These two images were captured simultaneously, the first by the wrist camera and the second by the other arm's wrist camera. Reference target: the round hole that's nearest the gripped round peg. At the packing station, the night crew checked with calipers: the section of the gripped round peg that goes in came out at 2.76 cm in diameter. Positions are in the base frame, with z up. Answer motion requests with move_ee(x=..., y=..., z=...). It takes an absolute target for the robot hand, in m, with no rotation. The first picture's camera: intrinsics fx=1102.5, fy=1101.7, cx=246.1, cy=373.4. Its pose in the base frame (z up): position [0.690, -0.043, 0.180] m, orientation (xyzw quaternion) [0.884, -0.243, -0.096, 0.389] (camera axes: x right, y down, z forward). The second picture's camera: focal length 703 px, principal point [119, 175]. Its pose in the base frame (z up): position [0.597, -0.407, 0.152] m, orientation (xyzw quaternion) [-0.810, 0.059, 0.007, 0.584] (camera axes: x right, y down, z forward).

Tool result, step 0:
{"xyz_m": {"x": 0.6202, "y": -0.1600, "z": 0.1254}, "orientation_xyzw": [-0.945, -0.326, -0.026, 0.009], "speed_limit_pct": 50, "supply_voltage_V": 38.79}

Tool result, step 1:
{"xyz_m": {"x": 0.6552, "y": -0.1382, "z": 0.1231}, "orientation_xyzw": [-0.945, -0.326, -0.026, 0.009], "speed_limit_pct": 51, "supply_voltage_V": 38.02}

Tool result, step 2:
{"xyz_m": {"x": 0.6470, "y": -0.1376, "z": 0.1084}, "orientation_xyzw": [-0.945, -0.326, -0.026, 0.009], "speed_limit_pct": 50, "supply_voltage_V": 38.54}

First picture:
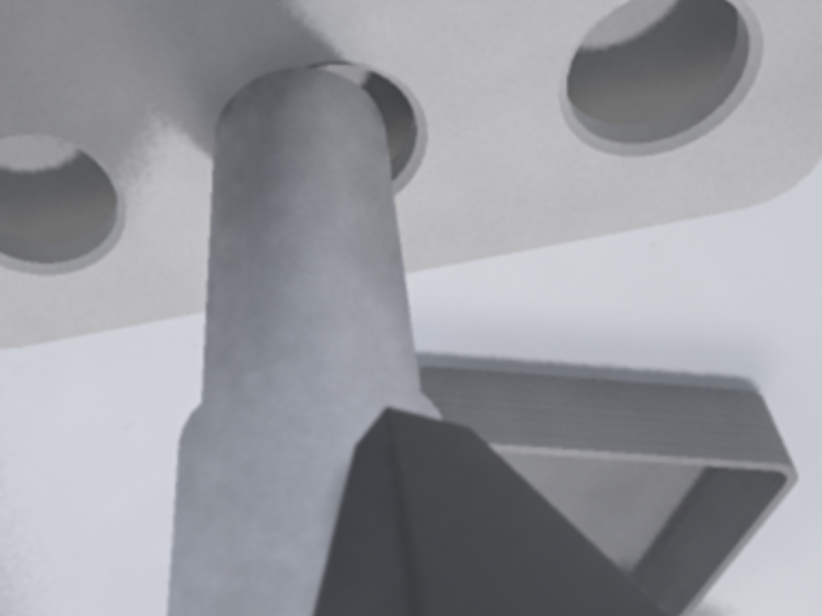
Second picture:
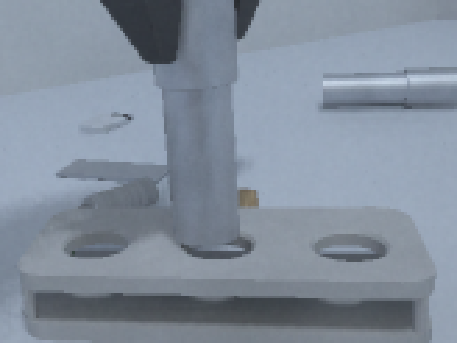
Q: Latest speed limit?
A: 50%
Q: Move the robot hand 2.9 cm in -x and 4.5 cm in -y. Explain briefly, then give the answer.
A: Now at {"x": 0.6470, "y": -0.1376, "z": 0.1084}
Move by {"x": -0.0290, "y": -0.0450, "z": 0.0000}
x: 0.6470 - 0.0290 = 0.6180
y: -0.1376 - 0.0450 = -0.1826
z: 0.1084 + 0.0000 = 0.1084
Answer: move_ee(x=0.6180, y=-0.1826, z=0.1084)
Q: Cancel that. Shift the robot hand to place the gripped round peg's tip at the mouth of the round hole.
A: move_ee(x=0.6508, y=-0.1425, z=0.1057)
